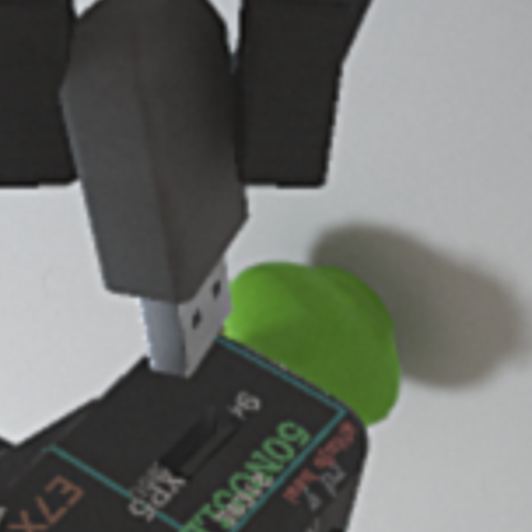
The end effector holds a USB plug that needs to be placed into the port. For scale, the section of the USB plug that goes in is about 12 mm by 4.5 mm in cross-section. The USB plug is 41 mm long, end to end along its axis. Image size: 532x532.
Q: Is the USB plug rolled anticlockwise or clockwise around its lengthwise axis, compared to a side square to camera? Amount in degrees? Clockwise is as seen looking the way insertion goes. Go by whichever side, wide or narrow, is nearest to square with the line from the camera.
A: 29 deg clockwise
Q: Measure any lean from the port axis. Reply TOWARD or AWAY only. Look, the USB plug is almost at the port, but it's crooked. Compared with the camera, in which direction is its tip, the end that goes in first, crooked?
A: TOWARD
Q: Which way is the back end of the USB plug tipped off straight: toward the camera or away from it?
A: The back end is tipped away from the camera.
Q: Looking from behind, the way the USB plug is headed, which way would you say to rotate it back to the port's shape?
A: Clockwise.
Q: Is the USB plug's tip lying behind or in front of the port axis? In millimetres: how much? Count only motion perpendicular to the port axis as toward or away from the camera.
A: 1.2 mm behind
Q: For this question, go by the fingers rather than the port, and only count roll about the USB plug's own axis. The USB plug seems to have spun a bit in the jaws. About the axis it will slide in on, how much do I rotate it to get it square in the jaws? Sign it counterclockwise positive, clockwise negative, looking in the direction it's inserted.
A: 25°
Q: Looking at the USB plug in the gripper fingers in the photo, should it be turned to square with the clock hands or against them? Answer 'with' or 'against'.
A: against
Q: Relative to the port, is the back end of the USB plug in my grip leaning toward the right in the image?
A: No
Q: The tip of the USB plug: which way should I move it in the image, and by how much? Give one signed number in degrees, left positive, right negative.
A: 8°
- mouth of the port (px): (202, 441)
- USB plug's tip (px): (193, 339)
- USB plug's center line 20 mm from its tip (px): (168, 189)
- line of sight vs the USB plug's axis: 50 deg
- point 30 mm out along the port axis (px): (212, 258)
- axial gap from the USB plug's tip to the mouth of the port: 16.6 mm
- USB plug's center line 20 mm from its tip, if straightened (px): (198, 200)
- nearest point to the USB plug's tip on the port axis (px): (207, 348)
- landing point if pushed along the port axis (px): (189, 433)
